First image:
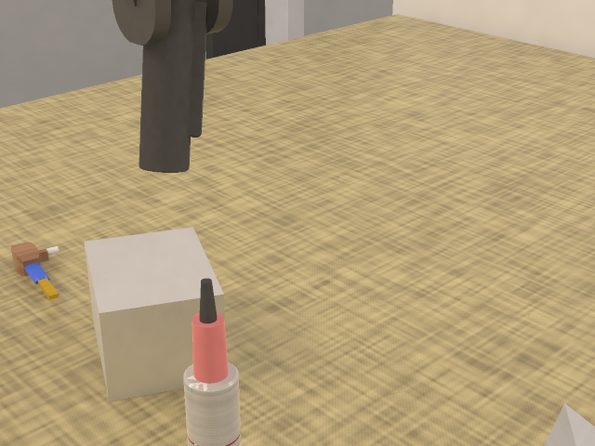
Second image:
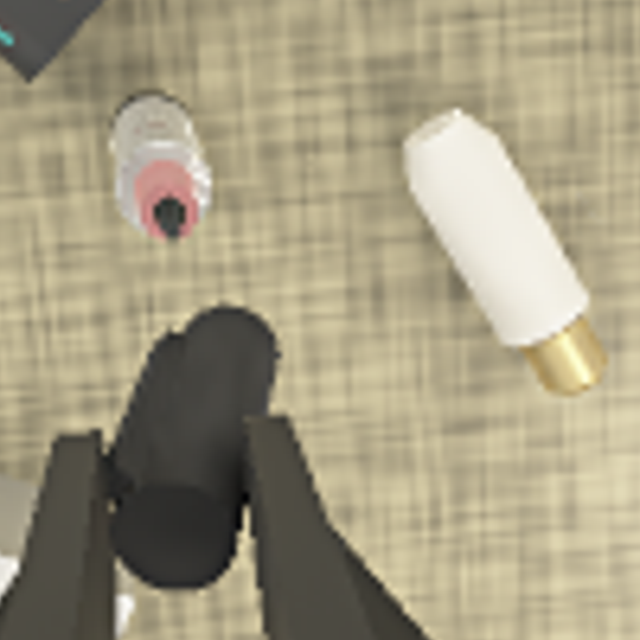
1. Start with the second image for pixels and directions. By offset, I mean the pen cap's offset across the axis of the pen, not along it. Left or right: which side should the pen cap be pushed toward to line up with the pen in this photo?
left

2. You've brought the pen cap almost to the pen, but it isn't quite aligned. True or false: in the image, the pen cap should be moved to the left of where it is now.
True

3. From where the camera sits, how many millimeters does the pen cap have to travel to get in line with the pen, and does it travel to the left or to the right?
5 mm, to the left

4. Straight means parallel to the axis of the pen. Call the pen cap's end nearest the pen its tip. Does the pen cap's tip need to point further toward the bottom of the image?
Yes

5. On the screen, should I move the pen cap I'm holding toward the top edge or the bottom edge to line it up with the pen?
top

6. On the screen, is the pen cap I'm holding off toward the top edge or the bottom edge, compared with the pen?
bottom

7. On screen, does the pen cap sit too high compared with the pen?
No

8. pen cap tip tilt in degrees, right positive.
12

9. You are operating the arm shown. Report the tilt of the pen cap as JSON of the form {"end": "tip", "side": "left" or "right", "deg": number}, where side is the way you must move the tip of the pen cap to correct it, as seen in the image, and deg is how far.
{"end": "tip", "side": "left", "deg": 12}
